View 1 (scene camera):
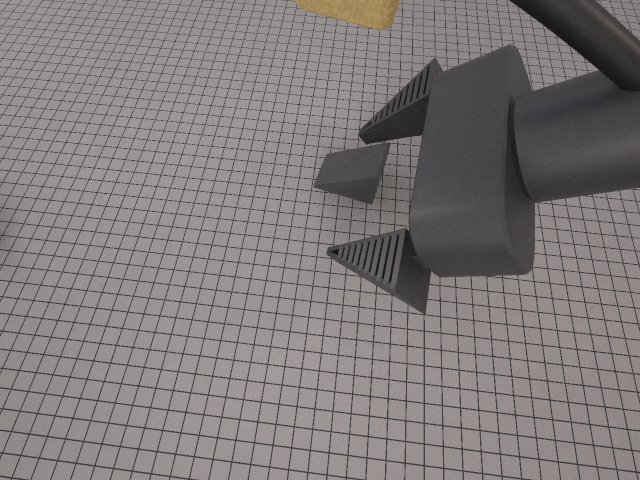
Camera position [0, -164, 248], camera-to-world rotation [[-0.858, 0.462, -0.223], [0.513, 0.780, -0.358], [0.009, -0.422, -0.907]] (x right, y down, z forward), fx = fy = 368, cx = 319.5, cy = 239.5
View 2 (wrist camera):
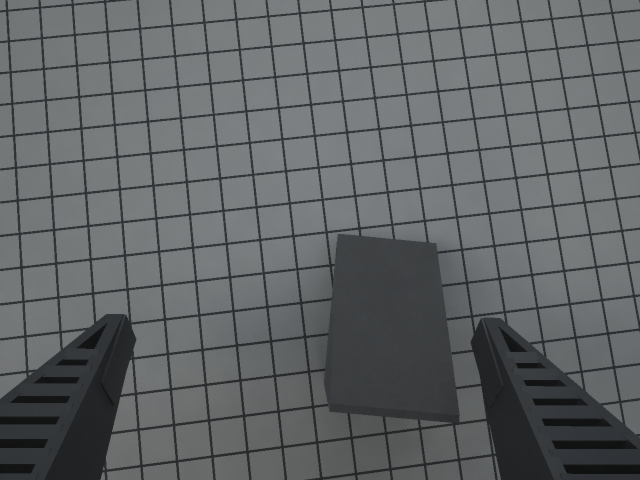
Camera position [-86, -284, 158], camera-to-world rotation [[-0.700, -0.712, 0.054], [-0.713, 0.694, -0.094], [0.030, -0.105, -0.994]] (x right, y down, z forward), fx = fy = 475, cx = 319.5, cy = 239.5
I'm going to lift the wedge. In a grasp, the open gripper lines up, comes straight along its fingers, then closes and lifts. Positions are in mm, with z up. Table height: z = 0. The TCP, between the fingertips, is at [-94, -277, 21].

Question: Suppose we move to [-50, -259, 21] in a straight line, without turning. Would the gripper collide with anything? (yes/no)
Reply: yes
